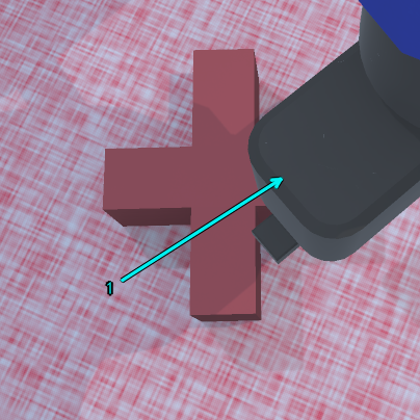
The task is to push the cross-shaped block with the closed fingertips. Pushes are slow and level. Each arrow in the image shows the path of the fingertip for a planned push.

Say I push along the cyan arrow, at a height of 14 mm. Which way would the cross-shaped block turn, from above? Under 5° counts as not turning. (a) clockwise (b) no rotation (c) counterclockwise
c
